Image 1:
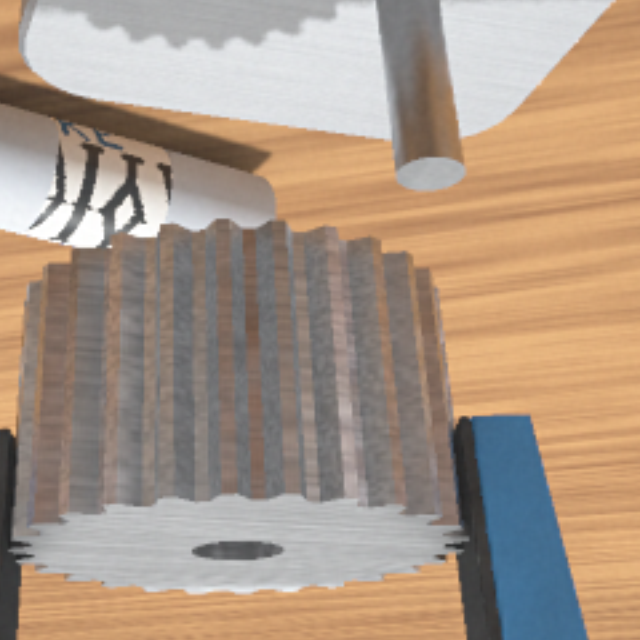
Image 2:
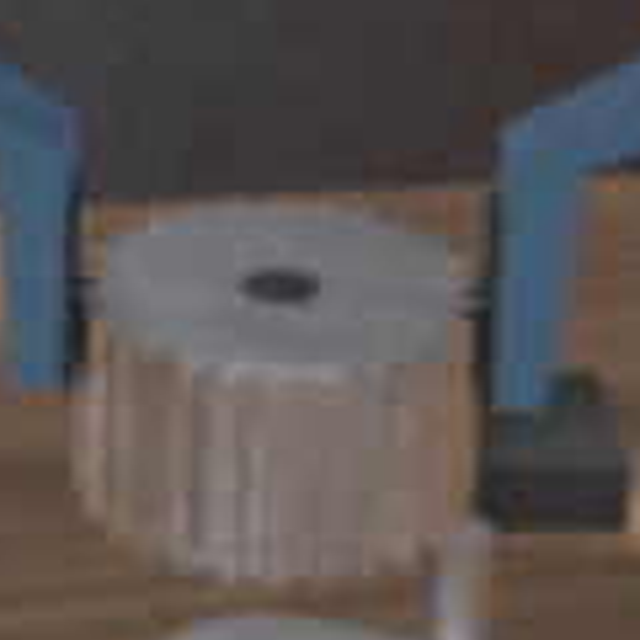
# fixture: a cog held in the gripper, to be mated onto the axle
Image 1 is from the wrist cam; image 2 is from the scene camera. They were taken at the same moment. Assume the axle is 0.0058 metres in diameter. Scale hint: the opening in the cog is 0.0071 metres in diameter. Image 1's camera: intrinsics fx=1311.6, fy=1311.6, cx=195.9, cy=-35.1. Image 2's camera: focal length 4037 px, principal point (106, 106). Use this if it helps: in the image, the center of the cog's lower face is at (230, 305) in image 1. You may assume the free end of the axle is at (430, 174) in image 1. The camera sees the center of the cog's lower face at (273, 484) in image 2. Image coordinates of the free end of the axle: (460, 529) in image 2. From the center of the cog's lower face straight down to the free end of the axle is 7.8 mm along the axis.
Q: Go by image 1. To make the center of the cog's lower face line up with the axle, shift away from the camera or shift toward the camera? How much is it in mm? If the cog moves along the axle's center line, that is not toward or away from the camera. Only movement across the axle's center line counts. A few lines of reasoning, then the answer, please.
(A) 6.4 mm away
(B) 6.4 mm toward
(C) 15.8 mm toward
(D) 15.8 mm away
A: Image 1: leading end at (230, 305), axle at (430, 174)
Image 2: leading end at (273, 484), axle at (460, 529)
Let g be the gap along the axis, d the offset away from image 1's camera, and s the offset to the right in image 1
s ≈ -17.7 mm
In image 1 it looks 9.1 mm out along the axis: 0.88 g + 0.47 d + 0.04 s = 9.1
In image 2 it looks 2.9 mm out along the axis: 0.89 g - 0.46 d + 0.06 s = 2.9
Solving: g = 7.7 mm, d = 6.4 mm
Answer: B
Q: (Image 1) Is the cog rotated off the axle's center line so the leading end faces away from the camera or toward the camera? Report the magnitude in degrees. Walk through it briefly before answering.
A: If it were straight, the cog would be seen about 67° from end-on
It's seen about 69° from end-on
Its back end leans 69 - 67 = 2° away from the camera, so its leading end points toward the camera
Answer: Toward, 2°
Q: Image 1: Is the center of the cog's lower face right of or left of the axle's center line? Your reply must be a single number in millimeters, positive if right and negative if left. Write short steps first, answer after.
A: Leading end at (230, 305), axle at (430, 174)
Gap along the axis ≈ 7.8 mm
Pushed straight on, it lands at (228, 221)
Its miss has a component of 205.1 px left
Scale that way ≈ 11.6 px/mm
Offset = 205.1 / 11.6 = 17.7 mm
Answer: -17.7
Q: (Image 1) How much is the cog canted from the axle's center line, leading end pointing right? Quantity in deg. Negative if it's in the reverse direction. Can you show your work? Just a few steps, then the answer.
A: Leading end at (230, 305)
10 mm back along its center line: (234, 424)
If it were straight, that would be at (234, 422)
The difference has a component of 0.5 px left
At about 12.33 px/mm, that's 0.5 / 12.33 = 0.0 mm
Its back end leans asin(0.0 / 10) = 0° that way
Answer: 0
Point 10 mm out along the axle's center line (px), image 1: (445, 286)
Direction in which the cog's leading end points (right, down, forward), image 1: [-0.01, -0.82, 0.58]
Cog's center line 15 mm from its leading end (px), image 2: (278, 333)
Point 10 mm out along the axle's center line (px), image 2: (466, 430)
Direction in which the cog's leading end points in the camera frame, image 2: [-0.02, 0.91, 0.41]
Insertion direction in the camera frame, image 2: [-0.02, 0.93, 0.37]
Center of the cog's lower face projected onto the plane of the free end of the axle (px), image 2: (270, 562)
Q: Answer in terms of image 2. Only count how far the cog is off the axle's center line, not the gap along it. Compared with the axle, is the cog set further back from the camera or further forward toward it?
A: Further forward
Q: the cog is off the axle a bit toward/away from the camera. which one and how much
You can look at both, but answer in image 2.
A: toward, 8.3 mm
